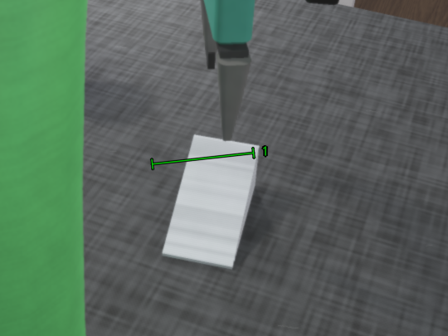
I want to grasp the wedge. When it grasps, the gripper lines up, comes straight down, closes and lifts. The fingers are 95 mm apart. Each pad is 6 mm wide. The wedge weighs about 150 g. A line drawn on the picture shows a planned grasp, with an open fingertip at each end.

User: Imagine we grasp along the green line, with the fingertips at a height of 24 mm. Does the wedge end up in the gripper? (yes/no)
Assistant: no
